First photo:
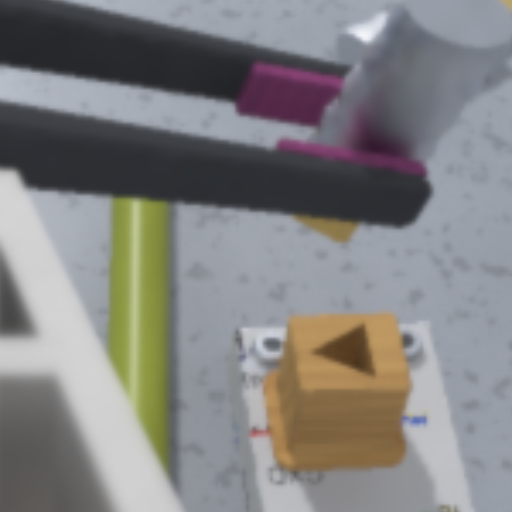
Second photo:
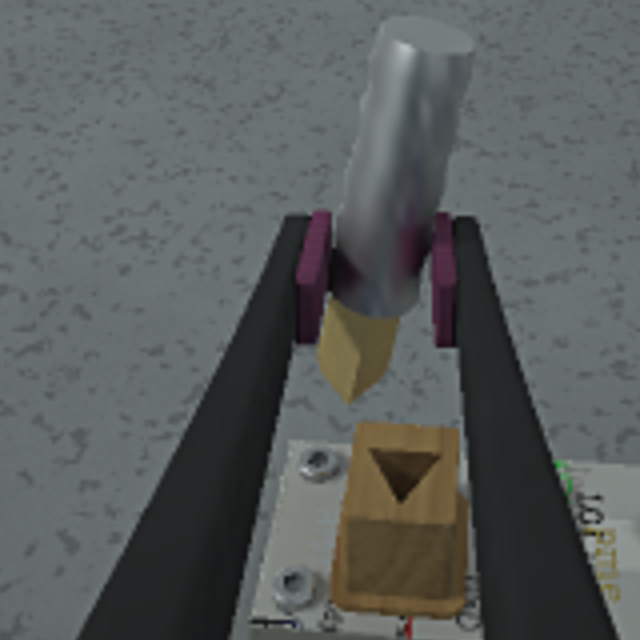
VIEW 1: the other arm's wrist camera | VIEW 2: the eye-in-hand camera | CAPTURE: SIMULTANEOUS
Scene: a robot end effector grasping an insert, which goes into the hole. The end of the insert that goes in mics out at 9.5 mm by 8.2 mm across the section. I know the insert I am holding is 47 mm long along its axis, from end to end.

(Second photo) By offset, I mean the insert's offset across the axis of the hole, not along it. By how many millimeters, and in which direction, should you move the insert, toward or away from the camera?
6.1 mm away from the camera
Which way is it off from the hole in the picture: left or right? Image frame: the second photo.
Left
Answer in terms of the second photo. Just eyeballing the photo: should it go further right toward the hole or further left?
It should go further right.
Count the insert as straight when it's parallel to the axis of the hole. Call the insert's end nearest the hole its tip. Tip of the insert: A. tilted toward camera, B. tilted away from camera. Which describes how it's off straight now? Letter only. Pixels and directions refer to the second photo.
A
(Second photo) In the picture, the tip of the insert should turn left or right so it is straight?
right
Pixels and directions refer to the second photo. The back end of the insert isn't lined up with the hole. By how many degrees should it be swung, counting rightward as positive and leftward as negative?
-11°
